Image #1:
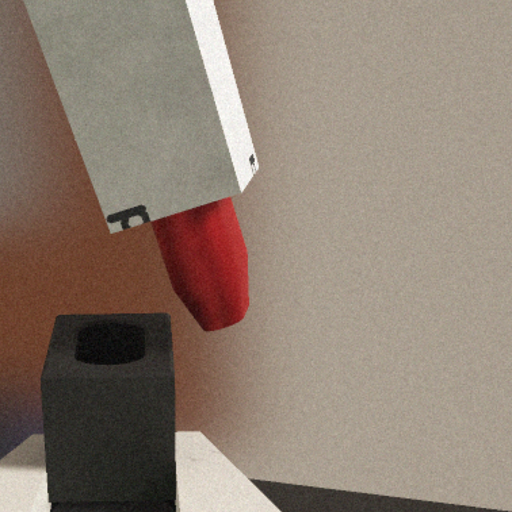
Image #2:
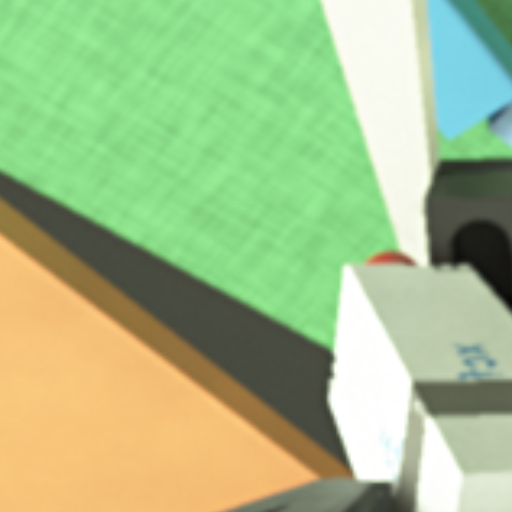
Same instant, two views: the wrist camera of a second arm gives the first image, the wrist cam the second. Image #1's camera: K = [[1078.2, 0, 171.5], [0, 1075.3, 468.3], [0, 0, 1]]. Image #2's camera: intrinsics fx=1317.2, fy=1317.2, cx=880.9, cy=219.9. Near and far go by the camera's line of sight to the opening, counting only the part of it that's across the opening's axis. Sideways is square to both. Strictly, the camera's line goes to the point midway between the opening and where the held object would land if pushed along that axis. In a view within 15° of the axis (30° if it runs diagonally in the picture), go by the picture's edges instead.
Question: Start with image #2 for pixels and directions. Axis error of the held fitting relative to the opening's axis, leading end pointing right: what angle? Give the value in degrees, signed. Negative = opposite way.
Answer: -18
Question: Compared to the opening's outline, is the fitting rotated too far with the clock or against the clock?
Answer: with
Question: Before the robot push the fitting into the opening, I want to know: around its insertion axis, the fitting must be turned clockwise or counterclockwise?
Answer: Counterclockwise
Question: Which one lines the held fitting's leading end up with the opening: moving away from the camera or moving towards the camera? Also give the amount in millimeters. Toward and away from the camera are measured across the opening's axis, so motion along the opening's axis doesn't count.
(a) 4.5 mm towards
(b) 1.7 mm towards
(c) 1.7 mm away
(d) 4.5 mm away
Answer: a
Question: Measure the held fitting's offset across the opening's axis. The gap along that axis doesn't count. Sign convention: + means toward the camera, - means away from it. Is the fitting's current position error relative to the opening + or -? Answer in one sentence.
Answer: The error is -.
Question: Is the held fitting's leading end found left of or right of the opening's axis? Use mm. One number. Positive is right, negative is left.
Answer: -11.0
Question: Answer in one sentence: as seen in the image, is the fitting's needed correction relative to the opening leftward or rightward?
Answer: Its needed correction is rightward.
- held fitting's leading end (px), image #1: [226, 316]
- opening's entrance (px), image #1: [110, 340]
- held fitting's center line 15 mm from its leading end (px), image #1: [180, 172]
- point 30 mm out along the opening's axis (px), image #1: [99, 23]
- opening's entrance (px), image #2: [484, 278]
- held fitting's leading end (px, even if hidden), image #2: [377, 292]
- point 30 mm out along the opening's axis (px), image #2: [466, 368]
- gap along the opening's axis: 2.2 mm
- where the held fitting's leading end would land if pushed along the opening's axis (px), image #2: [380, 286]
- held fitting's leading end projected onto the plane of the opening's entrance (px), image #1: [226, 337]
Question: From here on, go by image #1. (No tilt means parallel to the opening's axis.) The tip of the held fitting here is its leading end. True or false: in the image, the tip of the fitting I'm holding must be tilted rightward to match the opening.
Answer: False
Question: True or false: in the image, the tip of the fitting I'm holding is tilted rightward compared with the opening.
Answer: True
